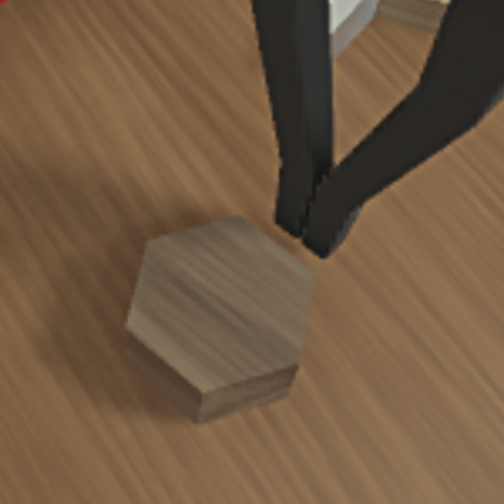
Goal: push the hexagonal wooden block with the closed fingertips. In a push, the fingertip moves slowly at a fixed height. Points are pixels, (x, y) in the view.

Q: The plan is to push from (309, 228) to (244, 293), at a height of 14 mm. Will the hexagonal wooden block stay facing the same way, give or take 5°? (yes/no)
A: yes
